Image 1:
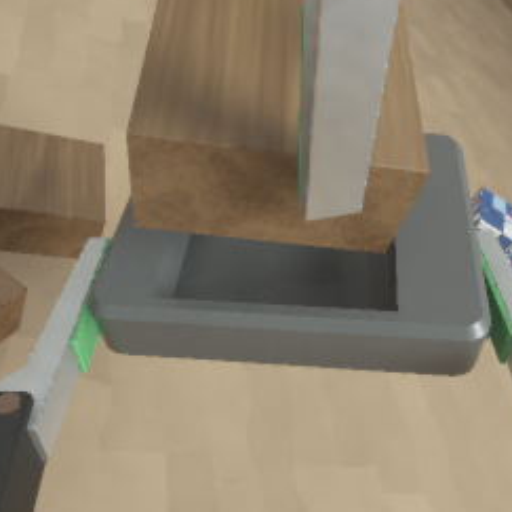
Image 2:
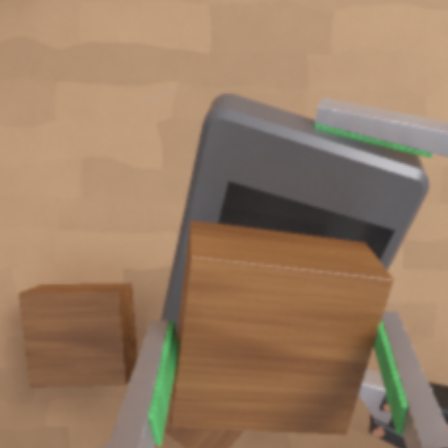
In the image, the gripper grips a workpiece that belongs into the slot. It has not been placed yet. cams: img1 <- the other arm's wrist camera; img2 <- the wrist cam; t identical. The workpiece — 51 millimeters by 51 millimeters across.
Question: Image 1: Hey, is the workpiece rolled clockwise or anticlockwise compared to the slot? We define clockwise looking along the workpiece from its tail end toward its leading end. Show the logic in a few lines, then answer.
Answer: Across its leading end, its midline runs from (152, 133) to (375, 162)
Matched to the slot, that would run from (155, 125) to (375, 169)
So it's rolled about 6° anticlockwise
Final answer: anticlockwise
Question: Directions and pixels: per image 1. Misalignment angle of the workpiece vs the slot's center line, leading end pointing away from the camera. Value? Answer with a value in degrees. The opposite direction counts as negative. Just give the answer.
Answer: +10
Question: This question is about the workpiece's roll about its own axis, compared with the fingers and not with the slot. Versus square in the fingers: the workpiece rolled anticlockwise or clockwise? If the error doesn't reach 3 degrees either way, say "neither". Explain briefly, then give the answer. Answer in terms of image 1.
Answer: Across its leading end, its midline runs from (152, 133) to (375, 162)
Square in the fingers, that would run from (151, 152) to (371, 144)
So it's rolled about 12° clockwise
Final answer: clockwise
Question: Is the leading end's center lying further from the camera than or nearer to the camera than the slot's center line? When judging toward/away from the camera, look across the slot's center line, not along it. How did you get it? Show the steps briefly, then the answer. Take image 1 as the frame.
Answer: Image 1: leading end at (267, 148), slot at (284, 216)
Image 2: leading end at (265, 309), slot at (288, 274)
Let g be the gap along the axis, d the offset away from image 1's camera, and s the offset to the right in image 1
s ≈ -3.0 mm
In image 1 it looks 15.6 mm out along the axis: 0.71 g + 0.7 d + 0.01 s = 15.6
In image 2 it looks -6.2 mm across the axis (right is positive): -1.0 d + 0.1 s = -6.2
Solving: g = 16.2 mm, d = 5.9 mm
Final answer: further
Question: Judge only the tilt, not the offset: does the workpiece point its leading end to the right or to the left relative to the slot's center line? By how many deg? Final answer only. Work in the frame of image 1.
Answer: left, 11 degrees
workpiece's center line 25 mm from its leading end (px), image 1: (285, 59)
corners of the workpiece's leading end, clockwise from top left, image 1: (168, 57), (368, 87), (384, 254), (133, 227)
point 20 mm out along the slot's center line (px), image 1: (281, 149)
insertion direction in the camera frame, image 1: [0.02, 0.69, 0.73]
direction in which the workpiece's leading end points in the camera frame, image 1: [-0.18, 0.56, 0.81]
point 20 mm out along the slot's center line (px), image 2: (285, 312)
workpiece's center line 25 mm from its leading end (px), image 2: (277, 353)
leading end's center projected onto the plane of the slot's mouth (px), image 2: (268, 279)
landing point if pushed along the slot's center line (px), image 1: (271, 200)
